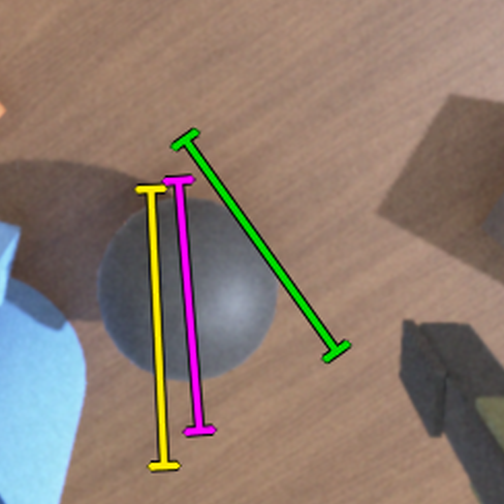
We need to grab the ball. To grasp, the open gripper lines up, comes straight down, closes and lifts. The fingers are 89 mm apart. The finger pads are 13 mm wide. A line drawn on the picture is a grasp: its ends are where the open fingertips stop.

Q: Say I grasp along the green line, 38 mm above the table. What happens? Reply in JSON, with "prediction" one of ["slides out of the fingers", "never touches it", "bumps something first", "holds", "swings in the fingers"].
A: {"prediction": "slides out of the fingers"}
